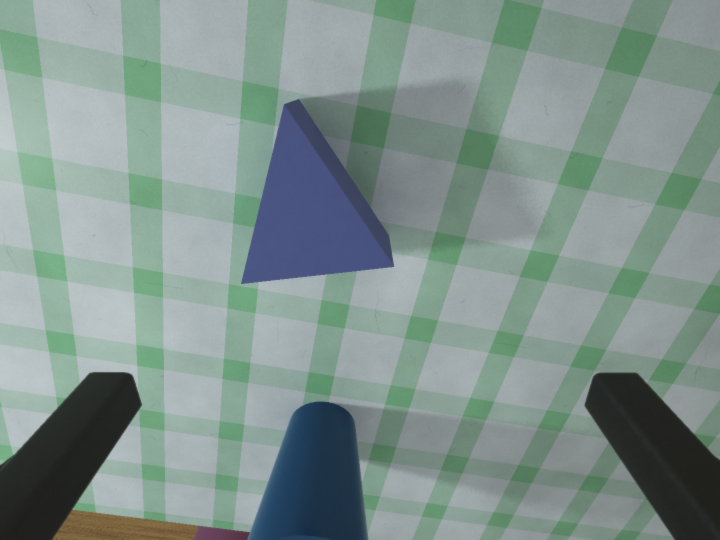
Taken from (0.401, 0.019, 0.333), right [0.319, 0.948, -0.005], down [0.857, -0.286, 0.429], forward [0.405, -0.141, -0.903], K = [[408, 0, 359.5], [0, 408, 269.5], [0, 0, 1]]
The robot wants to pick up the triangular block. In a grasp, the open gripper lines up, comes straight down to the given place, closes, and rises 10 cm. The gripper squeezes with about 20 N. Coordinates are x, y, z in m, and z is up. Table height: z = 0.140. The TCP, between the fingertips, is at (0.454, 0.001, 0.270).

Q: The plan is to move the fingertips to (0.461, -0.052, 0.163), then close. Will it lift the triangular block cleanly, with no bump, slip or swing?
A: No.
